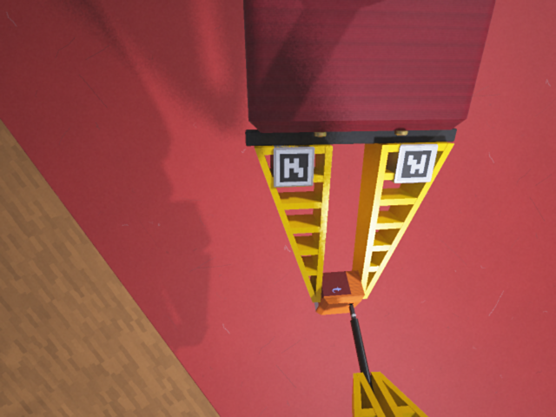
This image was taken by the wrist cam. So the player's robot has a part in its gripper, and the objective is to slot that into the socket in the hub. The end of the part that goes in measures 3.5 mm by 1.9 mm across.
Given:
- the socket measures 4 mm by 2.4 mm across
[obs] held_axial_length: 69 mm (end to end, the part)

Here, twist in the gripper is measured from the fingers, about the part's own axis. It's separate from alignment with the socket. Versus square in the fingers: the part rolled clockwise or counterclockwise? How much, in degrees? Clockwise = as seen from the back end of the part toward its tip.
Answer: Hard to tell from this view: probably between 56.0° clockwise and 12.0° counterclockwise. I'd look again from closer, or from another side.
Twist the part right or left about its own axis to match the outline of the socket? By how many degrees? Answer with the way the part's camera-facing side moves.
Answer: Hard to tell from this view: somewhere between 15.0° left and 52.0° right. I'd look again from closer, or from another side.
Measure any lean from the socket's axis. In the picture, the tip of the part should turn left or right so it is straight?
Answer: left
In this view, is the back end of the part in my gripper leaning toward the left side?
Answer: Yes
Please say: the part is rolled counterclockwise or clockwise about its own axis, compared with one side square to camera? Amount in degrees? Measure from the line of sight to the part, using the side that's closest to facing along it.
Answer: Unclear from this view: somewhere between 75.0° clockwise and 7.0° clockwise. I'd look again from closer, or from another side.
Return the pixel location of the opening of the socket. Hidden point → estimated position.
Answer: [350, 304]
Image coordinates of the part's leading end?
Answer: [351, 305]
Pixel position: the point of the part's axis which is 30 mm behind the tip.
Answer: [365, 372]
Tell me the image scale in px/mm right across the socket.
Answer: 1.9
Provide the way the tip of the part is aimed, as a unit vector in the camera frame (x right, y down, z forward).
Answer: [-0.05, -0.81, 0.58]
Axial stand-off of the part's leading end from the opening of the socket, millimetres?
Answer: 0.8 mm
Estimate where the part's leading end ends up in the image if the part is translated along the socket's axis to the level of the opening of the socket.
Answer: [350, 304]
